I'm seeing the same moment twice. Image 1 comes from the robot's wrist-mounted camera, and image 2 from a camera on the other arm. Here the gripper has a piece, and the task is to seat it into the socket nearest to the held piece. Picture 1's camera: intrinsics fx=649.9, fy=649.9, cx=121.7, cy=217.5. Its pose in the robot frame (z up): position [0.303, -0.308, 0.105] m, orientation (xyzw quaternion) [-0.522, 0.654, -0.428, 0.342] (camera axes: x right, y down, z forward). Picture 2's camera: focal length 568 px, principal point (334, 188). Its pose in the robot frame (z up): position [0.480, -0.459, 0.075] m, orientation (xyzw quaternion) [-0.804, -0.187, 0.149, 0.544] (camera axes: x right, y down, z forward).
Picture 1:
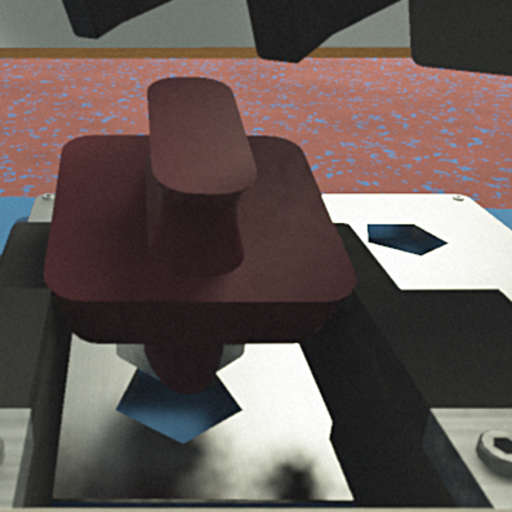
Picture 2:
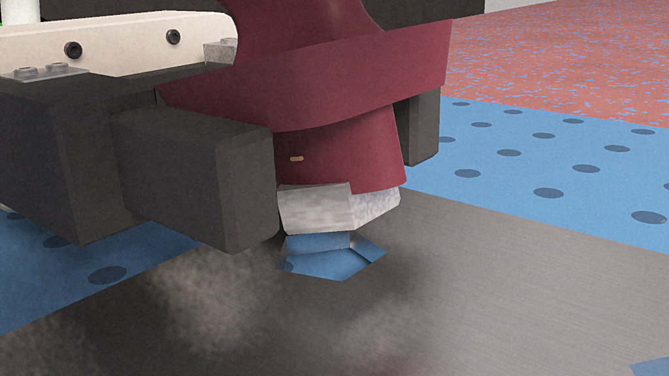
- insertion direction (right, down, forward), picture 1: [0.00, 0.92, 0.40]
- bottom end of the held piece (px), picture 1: (178, 343)

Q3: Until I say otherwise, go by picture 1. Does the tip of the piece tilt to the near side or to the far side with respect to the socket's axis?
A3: far side

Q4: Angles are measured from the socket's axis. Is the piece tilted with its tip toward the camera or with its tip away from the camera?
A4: It's tilted 13° with its tip away from the camera.
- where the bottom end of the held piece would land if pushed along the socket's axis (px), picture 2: (341, 257)
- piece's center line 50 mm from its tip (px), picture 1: (193, 156)

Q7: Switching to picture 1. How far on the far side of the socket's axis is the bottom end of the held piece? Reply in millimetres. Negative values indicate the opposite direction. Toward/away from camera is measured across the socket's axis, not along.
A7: 4.6

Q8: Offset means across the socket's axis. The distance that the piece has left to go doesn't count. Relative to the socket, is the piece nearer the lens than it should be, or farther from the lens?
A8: Farther
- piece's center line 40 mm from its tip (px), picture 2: (302, 49)
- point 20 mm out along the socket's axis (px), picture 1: (181, 322)
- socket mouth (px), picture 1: (177, 396)
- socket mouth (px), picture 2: (327, 252)

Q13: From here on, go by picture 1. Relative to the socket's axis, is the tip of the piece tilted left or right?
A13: left
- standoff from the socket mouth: 11.4 mm
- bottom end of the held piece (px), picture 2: (340, 215)
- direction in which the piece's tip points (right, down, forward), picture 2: [0.21, 0.95, 0.22]
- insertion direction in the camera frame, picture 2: [0.04, 0.93, 0.36]
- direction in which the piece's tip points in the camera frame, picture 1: [0.00, 0.80, 0.60]
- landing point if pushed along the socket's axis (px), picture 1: (176, 383)
